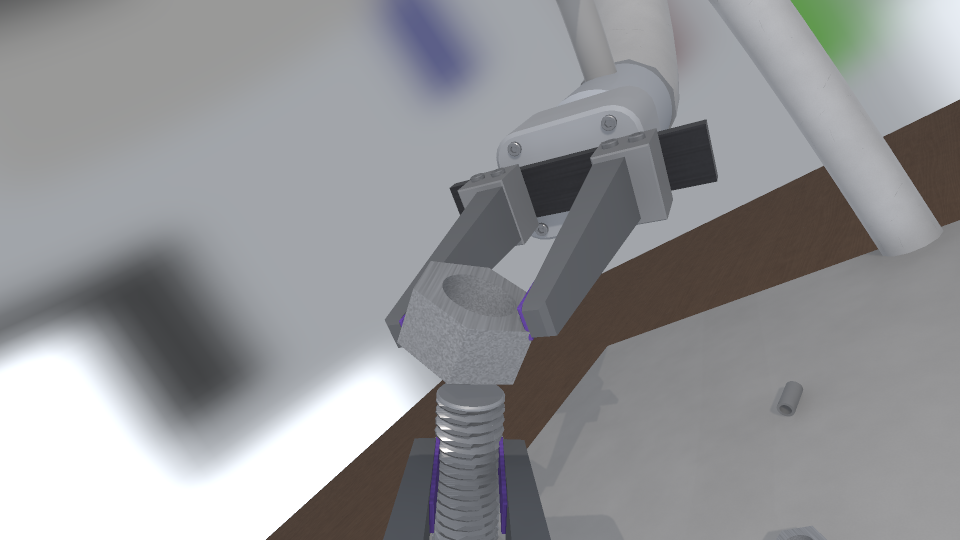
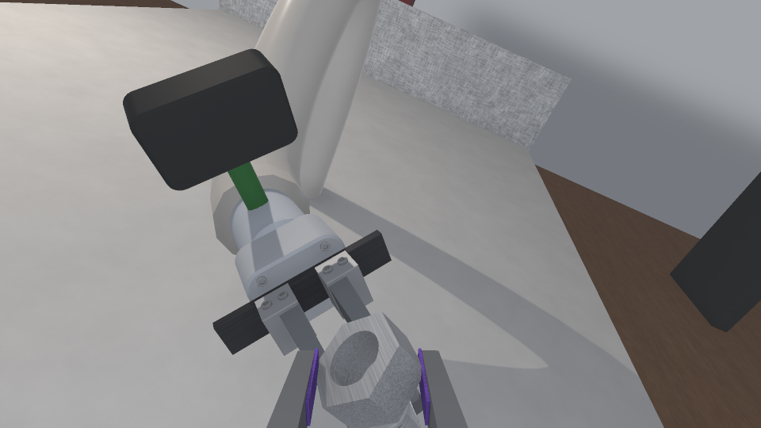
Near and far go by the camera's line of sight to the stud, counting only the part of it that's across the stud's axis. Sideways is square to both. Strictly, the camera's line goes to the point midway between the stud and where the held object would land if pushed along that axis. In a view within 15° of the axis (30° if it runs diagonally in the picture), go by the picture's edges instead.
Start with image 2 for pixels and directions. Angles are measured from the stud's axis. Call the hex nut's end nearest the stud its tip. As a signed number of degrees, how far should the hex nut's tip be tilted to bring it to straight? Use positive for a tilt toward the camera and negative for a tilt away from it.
-12°
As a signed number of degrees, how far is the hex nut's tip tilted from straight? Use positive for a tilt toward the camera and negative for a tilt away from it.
+12°
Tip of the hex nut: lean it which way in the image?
Left
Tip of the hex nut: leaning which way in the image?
Right
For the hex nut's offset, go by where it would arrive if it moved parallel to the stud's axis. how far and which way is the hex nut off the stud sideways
2.6 mm right
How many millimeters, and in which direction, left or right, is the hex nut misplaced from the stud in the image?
2.6 mm, right
